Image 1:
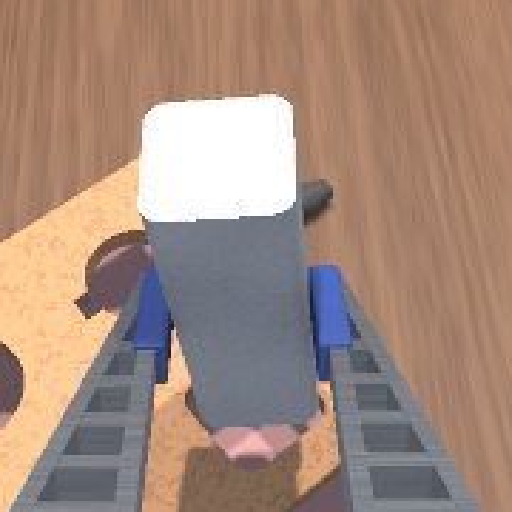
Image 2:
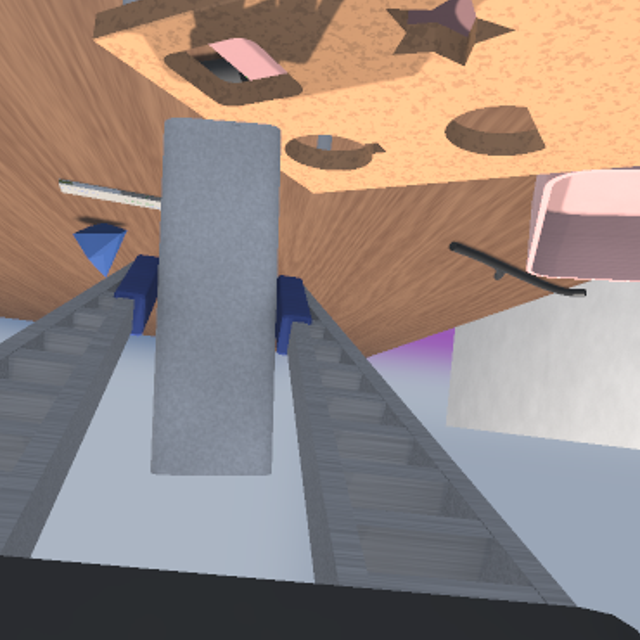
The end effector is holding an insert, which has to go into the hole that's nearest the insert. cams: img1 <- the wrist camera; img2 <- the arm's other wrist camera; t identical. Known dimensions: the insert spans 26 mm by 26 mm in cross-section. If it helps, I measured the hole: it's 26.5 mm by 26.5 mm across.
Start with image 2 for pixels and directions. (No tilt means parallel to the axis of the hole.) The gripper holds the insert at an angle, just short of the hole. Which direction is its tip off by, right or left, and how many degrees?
Left, 5 degrees
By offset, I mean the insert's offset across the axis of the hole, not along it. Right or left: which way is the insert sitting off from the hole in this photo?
left
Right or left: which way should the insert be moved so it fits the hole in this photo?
right
